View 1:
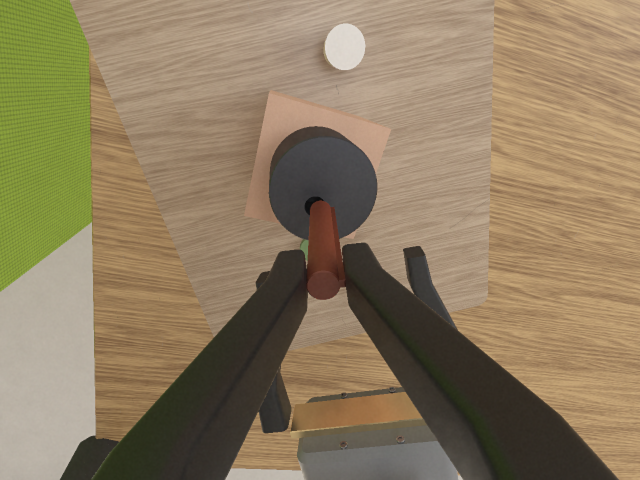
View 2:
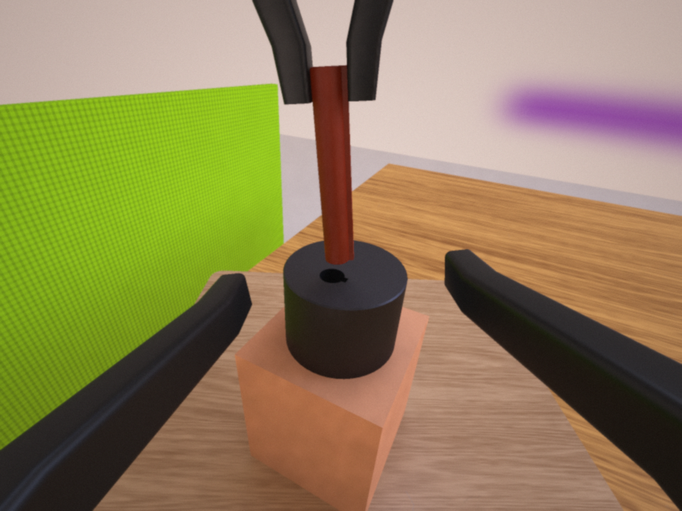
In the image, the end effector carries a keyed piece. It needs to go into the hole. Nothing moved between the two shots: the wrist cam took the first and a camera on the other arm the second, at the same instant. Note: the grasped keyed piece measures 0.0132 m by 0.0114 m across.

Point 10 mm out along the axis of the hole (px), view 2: (333, 257)
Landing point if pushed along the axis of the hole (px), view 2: (336, 275)
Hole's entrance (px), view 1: (315, 206)
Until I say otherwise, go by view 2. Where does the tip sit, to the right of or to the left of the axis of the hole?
Right
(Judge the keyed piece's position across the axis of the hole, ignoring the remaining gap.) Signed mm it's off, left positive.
-2 mm
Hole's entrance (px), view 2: (332, 275)
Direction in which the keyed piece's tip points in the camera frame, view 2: [0.05, 0.87, 0.49]
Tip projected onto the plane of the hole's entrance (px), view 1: (318, 205)
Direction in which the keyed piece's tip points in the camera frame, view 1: [-0.01, -0.40, 0.92]
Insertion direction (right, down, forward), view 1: [-0.12, -0.41, 0.90]
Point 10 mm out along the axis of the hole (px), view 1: (317, 212)
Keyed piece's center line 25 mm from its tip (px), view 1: (321, 227)
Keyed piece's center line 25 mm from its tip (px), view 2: (334, 208)
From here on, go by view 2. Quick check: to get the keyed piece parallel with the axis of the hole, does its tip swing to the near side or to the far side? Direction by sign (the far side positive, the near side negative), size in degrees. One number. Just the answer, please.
2
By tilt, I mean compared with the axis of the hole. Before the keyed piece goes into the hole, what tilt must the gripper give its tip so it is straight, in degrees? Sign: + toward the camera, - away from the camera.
-2°
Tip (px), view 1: (320, 210)
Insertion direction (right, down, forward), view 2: [-0.06, 0.85, 0.52]
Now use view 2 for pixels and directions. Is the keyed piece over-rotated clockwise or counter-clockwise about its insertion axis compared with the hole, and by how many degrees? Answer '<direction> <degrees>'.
counter-clockwise 22
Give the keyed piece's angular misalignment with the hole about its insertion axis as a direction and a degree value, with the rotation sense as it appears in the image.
anticlockwise 22 deg
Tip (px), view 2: (337, 258)
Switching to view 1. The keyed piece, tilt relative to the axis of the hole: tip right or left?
Right
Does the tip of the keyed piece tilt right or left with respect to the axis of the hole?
Right
